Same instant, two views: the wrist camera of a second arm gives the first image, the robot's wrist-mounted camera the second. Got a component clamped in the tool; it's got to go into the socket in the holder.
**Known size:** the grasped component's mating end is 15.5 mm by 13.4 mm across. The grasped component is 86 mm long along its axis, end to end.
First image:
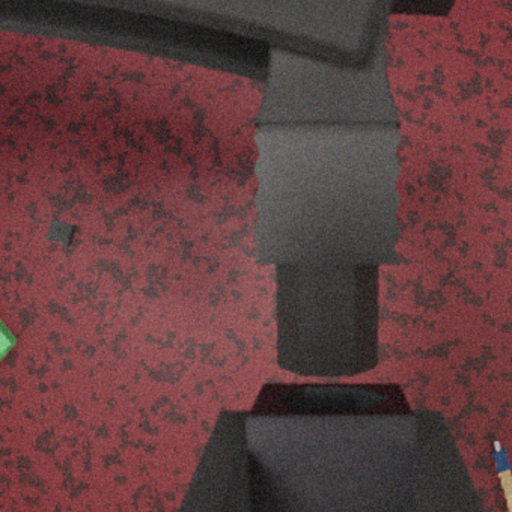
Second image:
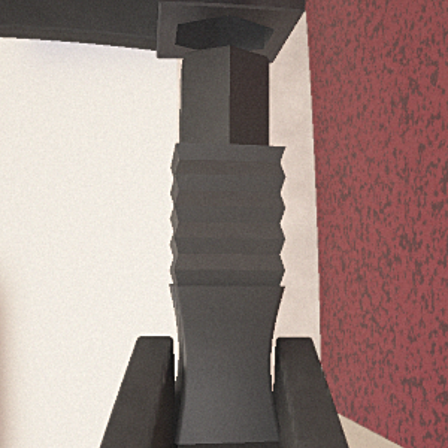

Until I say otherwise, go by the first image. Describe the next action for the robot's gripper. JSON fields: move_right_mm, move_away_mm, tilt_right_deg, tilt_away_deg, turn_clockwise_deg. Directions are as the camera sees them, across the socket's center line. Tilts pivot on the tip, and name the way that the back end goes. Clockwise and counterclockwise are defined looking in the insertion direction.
{"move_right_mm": 0.6, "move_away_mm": 0.0, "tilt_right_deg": 0, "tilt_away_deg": 0, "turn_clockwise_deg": 0}
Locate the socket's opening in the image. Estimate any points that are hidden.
(331, 397)
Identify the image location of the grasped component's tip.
(327, 367)
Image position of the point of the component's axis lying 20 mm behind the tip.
(327, 236)
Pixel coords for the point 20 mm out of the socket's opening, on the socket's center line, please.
(331, 268)
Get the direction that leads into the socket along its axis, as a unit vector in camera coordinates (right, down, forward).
[0.00, 0.97, 0.23]
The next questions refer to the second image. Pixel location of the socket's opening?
(223, 36)
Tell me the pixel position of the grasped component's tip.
(223, 61)
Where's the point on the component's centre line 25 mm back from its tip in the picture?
(222, 213)
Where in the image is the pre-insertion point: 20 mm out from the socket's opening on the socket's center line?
(222, 153)
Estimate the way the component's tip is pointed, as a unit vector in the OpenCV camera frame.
[0.01, -1.00, -0.09]
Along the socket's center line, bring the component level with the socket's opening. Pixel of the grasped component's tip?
(223, 35)
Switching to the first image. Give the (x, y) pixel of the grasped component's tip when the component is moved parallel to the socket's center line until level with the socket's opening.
(327, 397)
